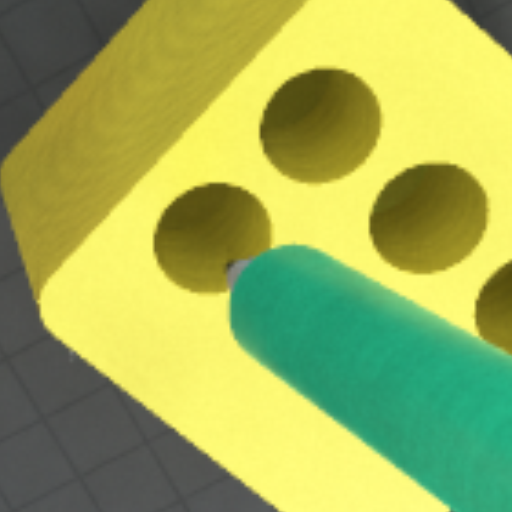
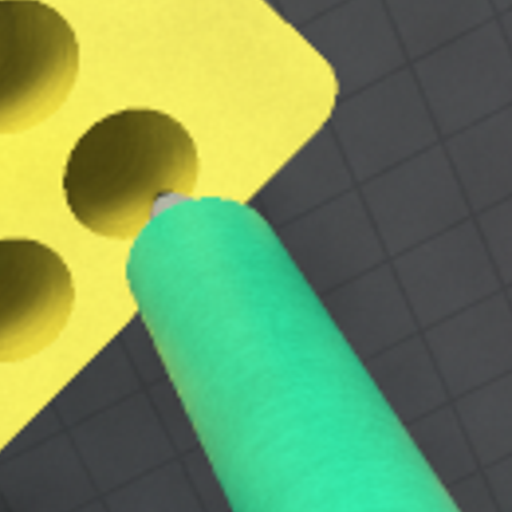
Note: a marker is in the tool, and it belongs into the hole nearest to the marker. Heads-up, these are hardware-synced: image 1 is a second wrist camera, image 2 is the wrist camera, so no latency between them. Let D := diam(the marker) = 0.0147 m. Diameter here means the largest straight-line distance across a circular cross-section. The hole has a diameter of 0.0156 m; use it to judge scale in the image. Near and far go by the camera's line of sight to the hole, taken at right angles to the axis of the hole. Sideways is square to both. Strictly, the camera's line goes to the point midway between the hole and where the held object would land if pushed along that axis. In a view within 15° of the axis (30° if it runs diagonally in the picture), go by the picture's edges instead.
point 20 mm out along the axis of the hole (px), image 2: [198, 219]
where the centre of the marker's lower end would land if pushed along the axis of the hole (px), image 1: [213, 239]
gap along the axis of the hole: 10.0 mm
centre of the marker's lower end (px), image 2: [163, 196]
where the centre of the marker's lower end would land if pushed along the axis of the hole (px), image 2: [130, 174]
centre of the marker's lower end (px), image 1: [230, 267]
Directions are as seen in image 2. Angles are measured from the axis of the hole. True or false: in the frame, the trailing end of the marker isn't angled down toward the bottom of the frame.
False
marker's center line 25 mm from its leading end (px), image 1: [312, 321]
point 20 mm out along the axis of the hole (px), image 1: [248, 298]
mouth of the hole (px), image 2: [130, 174]
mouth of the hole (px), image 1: [213, 239]
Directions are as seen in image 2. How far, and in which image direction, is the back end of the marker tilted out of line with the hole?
7.9° to the left
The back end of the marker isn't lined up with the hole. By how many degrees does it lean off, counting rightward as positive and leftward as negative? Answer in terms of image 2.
-7.9°
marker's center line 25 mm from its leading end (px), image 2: [216, 290]
